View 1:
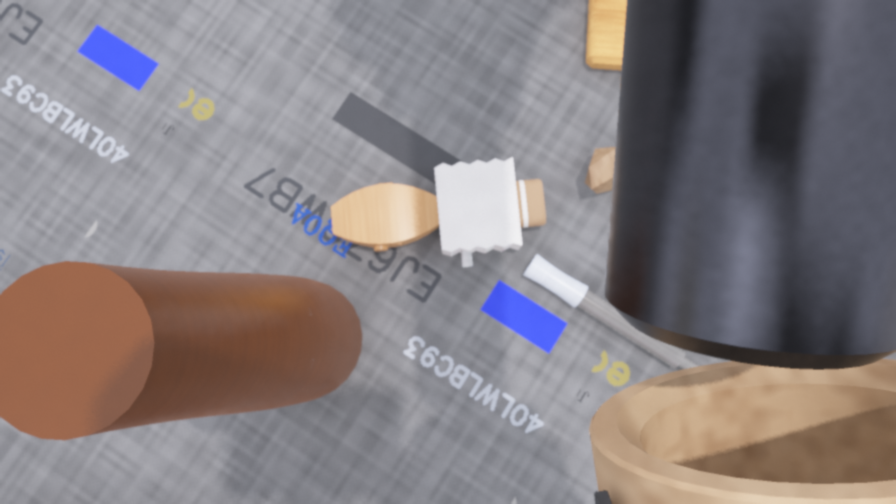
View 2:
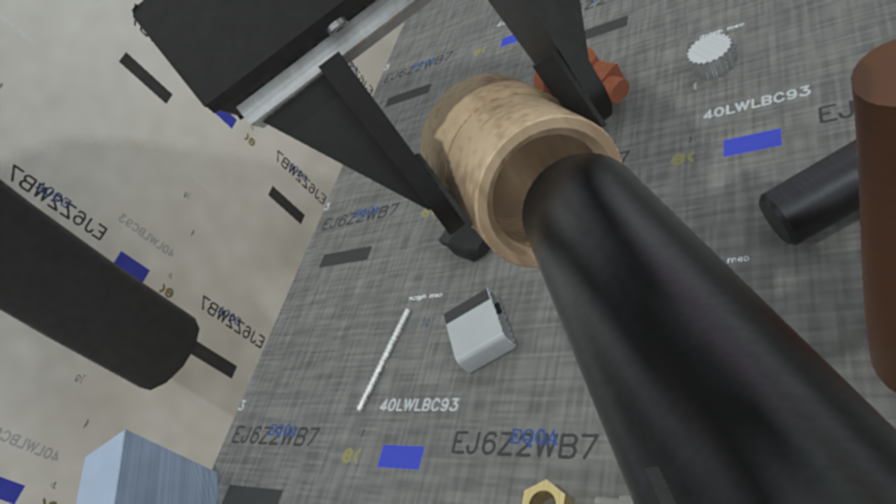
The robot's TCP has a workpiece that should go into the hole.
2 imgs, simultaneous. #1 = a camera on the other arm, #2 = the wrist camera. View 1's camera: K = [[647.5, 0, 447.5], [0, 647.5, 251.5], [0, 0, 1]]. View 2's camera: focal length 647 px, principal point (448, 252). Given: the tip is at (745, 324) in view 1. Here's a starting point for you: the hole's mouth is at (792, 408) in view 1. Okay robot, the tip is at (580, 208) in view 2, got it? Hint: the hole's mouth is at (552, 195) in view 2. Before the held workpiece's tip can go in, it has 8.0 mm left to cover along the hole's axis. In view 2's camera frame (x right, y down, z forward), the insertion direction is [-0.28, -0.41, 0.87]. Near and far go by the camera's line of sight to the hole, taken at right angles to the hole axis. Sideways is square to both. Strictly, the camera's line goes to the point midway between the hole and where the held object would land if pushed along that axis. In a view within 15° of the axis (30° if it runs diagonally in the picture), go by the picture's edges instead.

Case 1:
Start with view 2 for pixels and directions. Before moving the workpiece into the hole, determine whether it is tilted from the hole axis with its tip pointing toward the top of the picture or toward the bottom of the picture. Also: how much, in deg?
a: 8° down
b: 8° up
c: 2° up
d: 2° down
b
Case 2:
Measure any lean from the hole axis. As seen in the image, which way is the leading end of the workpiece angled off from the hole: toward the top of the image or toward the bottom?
top
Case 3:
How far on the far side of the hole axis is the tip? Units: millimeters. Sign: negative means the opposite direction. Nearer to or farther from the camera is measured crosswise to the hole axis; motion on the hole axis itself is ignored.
2.9
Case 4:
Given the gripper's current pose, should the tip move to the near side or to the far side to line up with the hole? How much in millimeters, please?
2.9 mm to the near side
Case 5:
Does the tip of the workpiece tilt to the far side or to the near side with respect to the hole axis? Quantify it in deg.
11° to the far side
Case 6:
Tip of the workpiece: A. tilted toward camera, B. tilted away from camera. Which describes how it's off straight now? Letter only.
B
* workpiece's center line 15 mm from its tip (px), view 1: (764, 169)
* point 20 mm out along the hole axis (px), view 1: (764, 197)
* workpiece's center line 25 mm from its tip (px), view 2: (610, 254)
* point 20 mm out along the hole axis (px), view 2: (592, 227)
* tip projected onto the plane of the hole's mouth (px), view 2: (564, 196)
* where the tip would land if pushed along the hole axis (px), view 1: (756, 404)
